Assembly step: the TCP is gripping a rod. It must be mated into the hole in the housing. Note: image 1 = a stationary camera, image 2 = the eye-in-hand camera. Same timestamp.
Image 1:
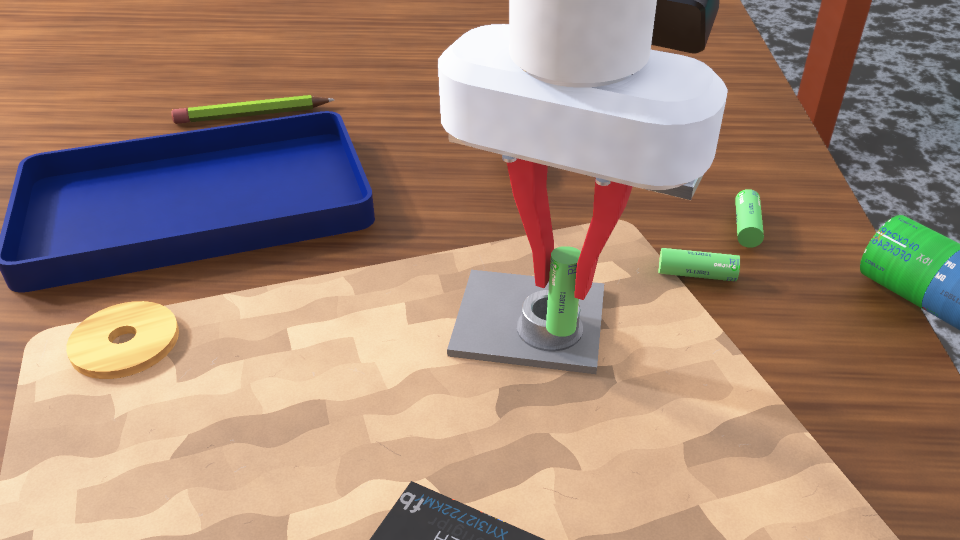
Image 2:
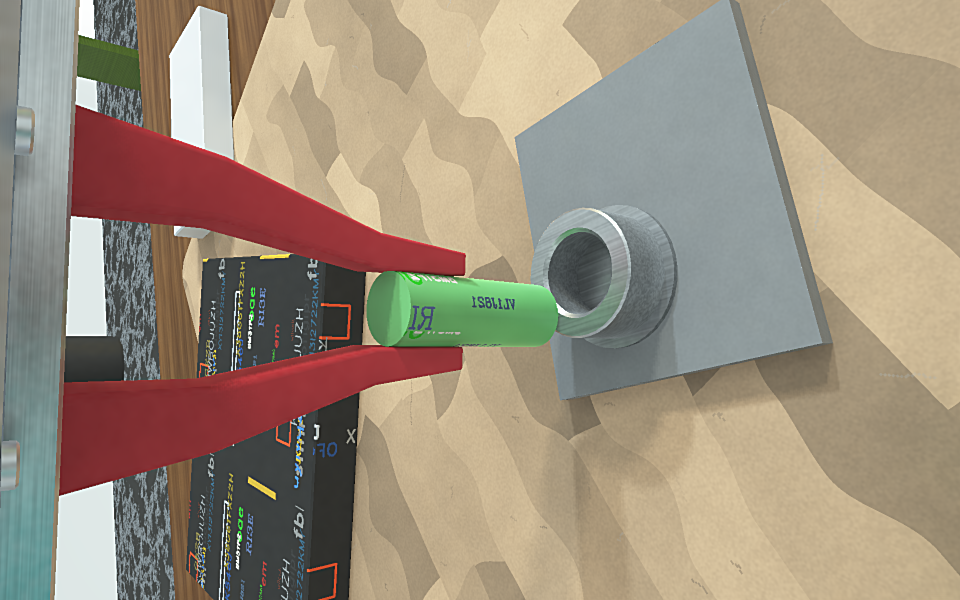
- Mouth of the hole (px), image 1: [551, 307]
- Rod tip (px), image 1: [561, 326]
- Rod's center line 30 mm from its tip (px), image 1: [565, 268]
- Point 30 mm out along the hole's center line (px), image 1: [554, 252]
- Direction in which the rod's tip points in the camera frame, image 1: [-0.01, 0.82, 0.58]
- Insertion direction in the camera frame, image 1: [0.01, 0.79, 0.61]
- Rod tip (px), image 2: [534, 315]
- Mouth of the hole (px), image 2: [575, 272]
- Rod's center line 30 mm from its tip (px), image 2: [419, 309]
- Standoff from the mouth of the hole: 0.4 mm
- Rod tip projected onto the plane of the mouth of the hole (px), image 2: [535, 315]
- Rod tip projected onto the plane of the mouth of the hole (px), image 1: [560, 327]
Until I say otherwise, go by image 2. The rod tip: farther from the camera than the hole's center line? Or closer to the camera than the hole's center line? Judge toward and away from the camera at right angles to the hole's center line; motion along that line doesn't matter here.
Farther
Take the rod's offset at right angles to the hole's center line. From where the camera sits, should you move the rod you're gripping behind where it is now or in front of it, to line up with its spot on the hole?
In front
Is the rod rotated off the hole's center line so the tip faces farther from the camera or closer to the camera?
Farther
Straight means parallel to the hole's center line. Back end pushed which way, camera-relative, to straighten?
Away from the camera.
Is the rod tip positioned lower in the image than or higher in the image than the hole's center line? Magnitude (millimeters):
Lower, 9.2 mm
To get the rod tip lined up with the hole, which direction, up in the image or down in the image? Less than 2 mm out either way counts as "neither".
Up
